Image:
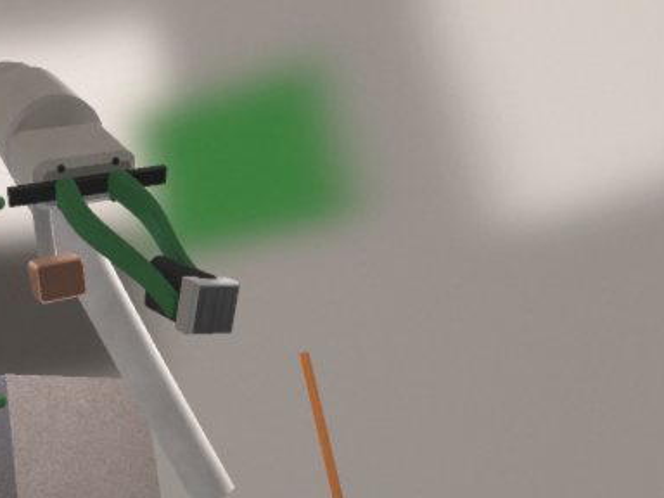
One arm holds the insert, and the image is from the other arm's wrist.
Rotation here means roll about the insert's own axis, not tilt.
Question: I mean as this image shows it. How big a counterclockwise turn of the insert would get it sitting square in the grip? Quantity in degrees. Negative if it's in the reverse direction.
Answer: 13

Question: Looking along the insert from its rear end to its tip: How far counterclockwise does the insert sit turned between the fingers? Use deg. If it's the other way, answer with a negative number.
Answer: 13

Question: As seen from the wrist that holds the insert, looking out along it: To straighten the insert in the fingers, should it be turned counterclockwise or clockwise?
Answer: Clockwise

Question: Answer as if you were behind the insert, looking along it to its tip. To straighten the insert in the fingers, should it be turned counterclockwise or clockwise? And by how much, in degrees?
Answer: 13° clockwise
